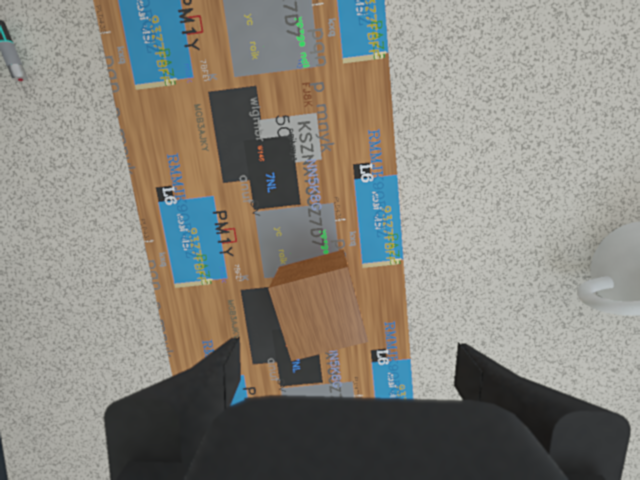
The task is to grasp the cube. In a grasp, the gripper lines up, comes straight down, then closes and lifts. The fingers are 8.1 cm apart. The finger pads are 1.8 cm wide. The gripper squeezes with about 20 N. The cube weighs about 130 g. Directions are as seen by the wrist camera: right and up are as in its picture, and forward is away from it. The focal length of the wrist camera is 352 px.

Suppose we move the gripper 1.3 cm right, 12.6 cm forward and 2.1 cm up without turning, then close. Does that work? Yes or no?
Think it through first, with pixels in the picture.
Open fingertips: [296, 273] and [407, 275]
Their height above the table: 5.7 cm
Way in: a finger hits the cube at [296, 280].
Answer: No
